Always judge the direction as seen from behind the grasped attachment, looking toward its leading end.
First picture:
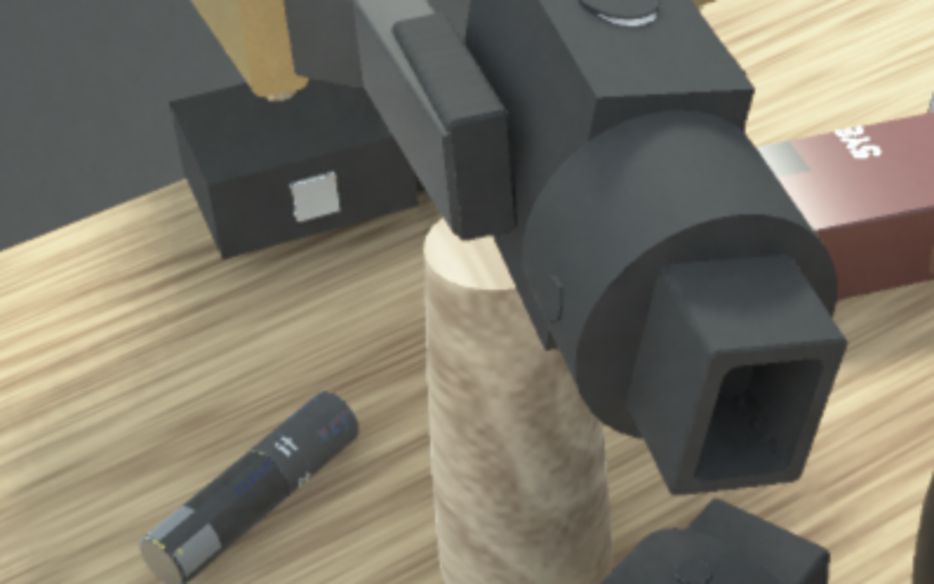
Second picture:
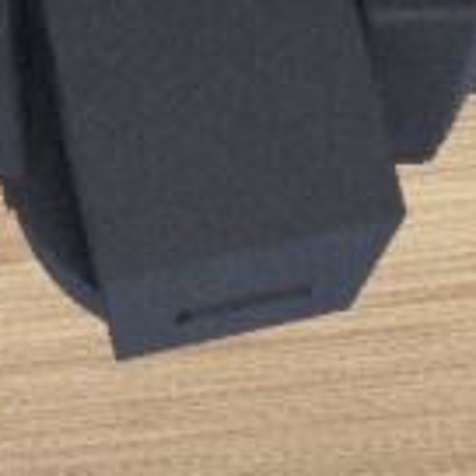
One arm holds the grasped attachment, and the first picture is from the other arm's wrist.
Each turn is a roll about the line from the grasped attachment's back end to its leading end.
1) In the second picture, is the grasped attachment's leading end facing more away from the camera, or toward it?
away

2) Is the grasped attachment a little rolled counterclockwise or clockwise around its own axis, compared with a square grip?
counterclockwise
